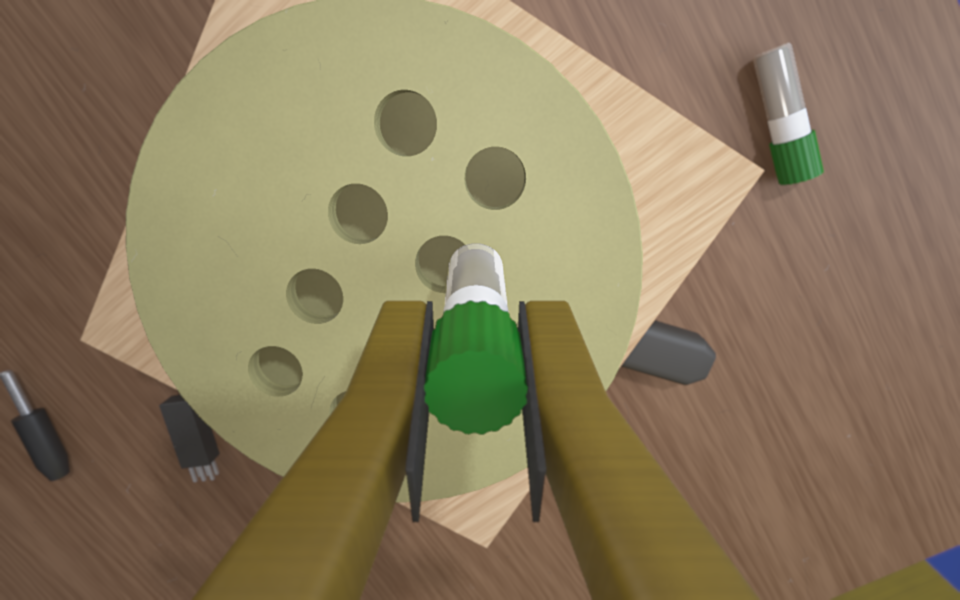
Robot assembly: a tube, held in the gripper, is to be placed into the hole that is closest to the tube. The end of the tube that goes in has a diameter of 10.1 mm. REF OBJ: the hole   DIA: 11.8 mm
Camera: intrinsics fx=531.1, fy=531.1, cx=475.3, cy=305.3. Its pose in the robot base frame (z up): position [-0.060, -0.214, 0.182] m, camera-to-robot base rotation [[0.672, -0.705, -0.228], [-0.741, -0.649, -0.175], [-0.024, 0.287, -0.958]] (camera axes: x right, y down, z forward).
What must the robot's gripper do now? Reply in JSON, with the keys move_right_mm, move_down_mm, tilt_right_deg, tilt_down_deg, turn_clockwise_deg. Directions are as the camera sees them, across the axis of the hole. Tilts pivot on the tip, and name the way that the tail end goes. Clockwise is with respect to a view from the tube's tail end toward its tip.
{"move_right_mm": -6.4, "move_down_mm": 0.9, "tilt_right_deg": -1, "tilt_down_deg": -10, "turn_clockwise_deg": 0}
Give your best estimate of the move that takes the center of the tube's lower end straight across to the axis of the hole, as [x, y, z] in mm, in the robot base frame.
[-5.0, 4.1, 0.0]
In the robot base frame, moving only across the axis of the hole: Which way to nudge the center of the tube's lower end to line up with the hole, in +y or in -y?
+y
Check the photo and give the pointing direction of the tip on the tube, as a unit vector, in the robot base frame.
[0.12, 0.14, -0.98]
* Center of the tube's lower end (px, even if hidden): x=475, y=266
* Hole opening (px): x=444, y=264
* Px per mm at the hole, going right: 5.0
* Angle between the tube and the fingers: 9 deg
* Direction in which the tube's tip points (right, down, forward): [0.00, -0.45, 0.89]
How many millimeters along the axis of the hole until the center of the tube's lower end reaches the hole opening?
Can't tell exactly from nearly end-on: roughly 0 to 8 mm. A look from the side would settle it.
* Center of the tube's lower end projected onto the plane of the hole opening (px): x=476, y=260
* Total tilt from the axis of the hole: 10 deg
